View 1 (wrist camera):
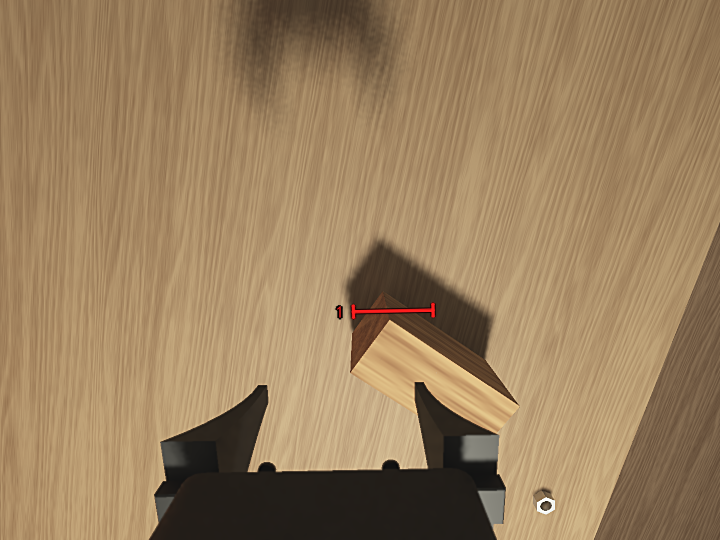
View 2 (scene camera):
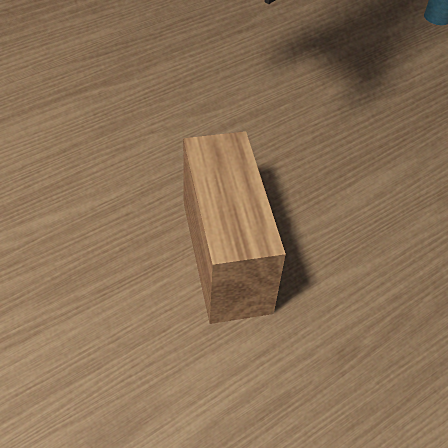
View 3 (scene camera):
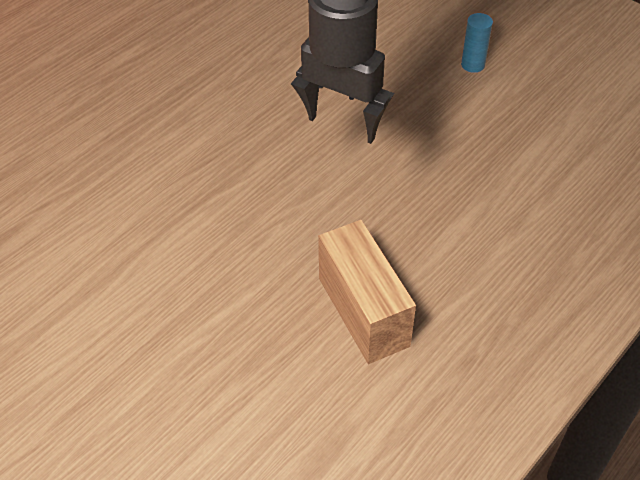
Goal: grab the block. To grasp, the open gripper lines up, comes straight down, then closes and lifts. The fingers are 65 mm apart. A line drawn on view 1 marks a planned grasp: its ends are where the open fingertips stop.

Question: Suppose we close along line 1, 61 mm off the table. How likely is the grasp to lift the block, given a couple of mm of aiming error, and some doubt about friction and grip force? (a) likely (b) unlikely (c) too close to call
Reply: b

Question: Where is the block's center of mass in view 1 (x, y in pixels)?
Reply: (426, 365)
